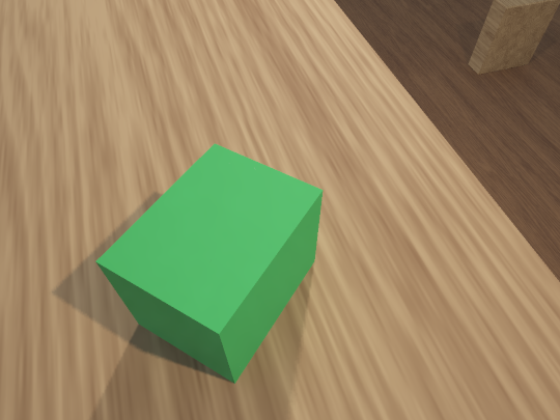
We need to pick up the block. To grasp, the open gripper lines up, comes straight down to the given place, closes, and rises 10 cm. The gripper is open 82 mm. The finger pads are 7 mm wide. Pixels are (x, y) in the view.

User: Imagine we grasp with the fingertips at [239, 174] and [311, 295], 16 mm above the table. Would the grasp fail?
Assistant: Yes
